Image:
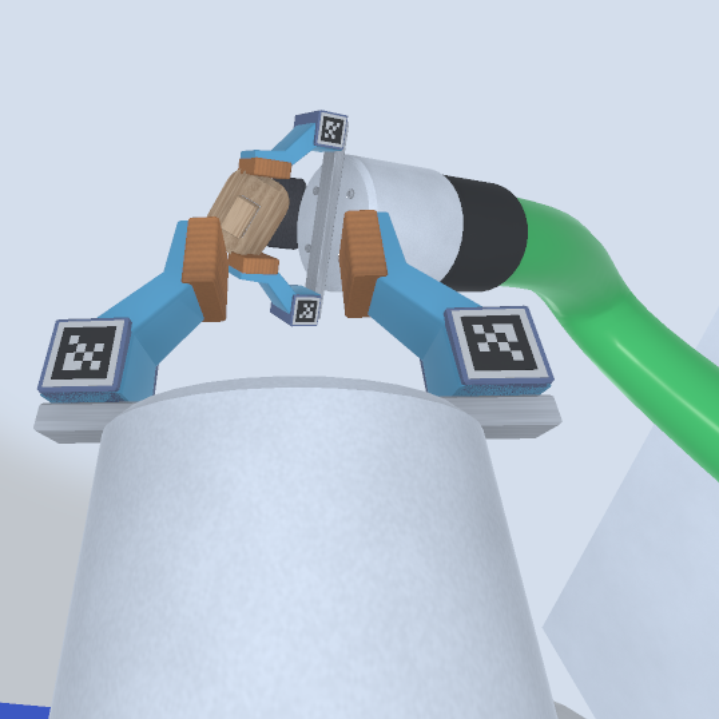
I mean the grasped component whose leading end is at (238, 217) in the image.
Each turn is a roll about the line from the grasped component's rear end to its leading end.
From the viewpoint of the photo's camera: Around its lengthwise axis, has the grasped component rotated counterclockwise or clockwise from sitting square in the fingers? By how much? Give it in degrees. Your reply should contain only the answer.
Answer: 24° clockwise

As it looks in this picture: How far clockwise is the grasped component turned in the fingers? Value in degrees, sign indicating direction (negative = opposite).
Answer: 24
